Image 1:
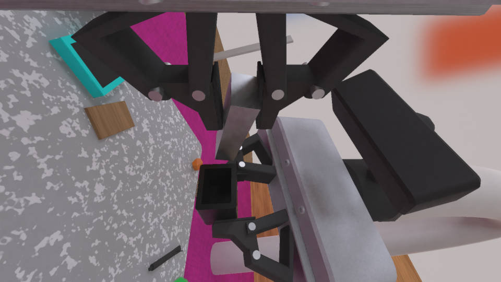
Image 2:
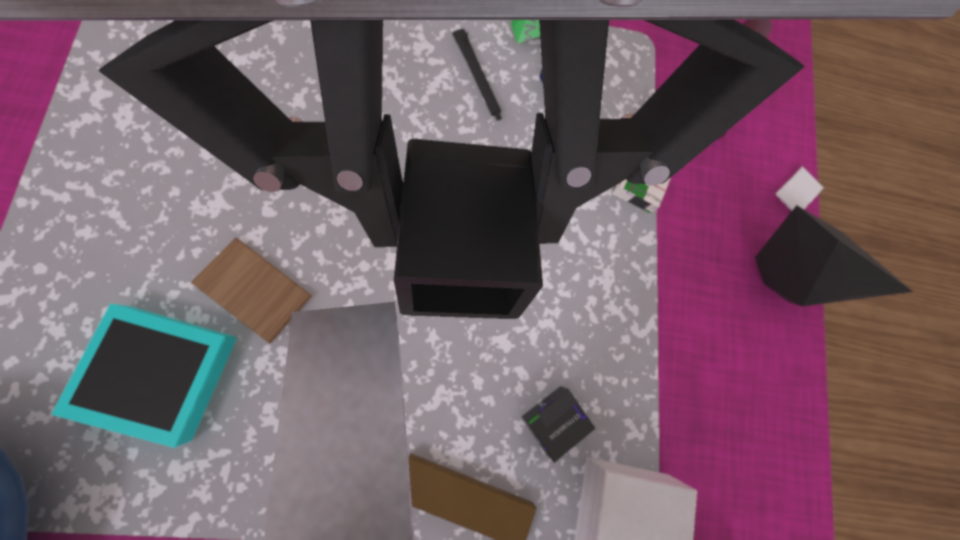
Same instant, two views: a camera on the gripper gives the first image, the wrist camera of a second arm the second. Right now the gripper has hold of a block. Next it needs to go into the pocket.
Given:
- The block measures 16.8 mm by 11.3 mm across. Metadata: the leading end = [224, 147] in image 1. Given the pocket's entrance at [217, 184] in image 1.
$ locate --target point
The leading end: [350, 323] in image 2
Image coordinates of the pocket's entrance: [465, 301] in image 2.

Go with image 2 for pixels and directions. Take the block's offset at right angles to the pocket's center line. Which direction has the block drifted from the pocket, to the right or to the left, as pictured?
It has drifted to the left.
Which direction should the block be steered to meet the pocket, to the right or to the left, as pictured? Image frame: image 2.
It should be steered to the right.
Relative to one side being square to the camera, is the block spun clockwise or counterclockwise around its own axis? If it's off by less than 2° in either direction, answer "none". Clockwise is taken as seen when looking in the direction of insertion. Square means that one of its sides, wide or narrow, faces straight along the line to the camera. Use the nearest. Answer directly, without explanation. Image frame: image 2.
Counterclockwise
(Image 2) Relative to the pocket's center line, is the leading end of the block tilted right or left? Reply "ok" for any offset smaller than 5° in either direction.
Left
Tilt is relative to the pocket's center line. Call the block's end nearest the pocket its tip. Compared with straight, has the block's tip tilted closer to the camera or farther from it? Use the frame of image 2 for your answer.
Farther from the camera.
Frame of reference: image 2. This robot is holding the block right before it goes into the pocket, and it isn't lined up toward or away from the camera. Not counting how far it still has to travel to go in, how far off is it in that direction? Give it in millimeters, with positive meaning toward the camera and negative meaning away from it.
+3 mm
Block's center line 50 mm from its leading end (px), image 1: [243, 95]
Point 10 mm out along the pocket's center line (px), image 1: [215, 177]
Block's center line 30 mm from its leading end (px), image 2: [347, 514]
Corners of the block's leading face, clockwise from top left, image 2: [292, 312], [394, 301], [398, 332], [309, 343]
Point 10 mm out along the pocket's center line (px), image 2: [464, 348]
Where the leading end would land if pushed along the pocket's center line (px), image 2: [355, 288]
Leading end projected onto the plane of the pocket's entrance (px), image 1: [225, 153]
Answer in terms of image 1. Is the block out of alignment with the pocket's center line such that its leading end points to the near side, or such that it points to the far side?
Far side
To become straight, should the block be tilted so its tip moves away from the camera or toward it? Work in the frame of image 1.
It should be tilted so its tip moves toward the camera.
